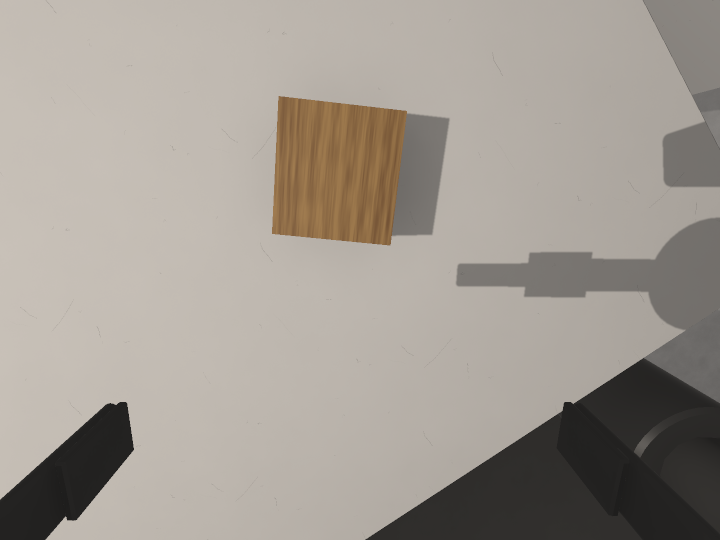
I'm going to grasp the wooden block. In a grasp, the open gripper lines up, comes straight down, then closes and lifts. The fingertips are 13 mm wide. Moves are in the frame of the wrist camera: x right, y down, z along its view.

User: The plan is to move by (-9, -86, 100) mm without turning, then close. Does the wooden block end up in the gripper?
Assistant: Yes.
